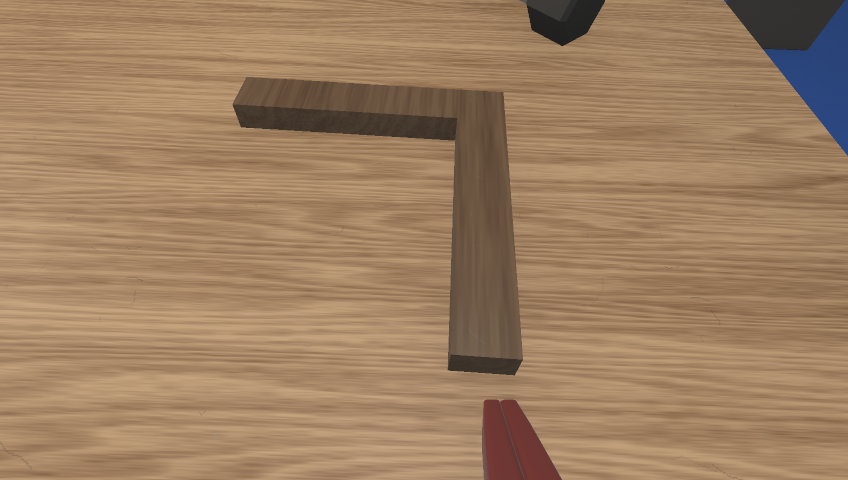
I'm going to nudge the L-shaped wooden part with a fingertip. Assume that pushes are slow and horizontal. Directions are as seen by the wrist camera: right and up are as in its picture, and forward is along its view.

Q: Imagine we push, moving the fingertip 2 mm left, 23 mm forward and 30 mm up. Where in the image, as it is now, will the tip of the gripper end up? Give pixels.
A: (483, 315)

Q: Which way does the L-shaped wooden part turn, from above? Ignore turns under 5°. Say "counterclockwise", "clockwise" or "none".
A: none
